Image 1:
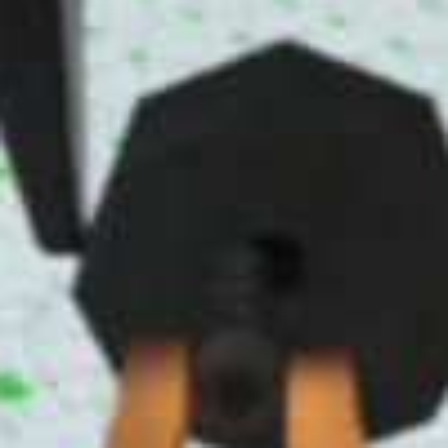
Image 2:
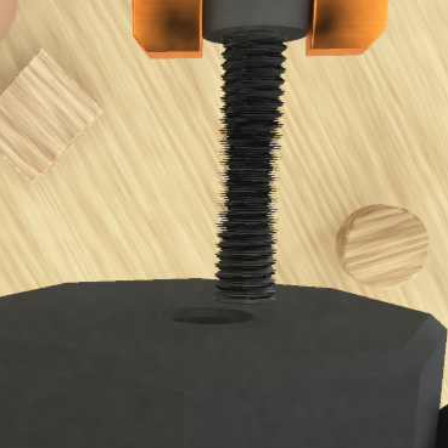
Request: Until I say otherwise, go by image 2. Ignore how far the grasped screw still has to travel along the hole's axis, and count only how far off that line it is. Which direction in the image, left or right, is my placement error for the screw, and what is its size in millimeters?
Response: Right, 4 mm
